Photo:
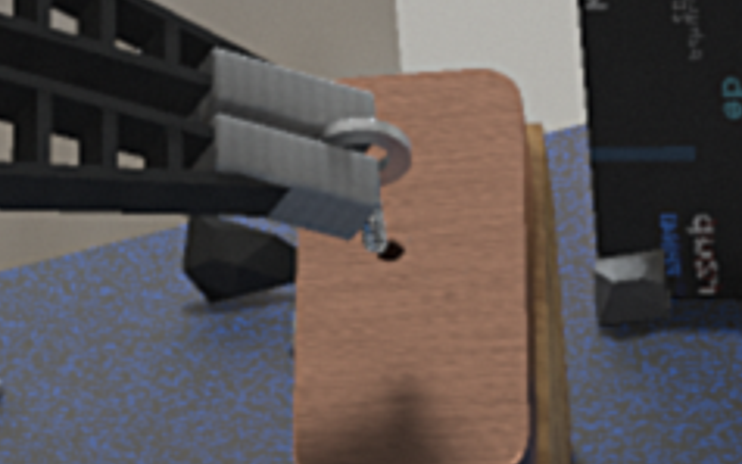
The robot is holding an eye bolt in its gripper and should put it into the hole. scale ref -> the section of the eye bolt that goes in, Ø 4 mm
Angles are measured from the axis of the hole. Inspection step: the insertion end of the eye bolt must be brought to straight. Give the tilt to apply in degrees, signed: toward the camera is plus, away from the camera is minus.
2°

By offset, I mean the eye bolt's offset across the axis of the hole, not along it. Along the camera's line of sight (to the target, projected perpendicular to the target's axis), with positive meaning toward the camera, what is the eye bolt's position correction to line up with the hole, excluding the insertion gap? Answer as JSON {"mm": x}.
{"mm": -13.3}

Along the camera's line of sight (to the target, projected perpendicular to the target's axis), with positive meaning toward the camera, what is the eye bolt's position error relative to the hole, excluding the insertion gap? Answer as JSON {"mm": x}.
{"mm": 13.3}

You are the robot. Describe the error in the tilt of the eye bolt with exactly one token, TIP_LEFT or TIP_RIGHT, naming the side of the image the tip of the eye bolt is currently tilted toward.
TIP_LEFT
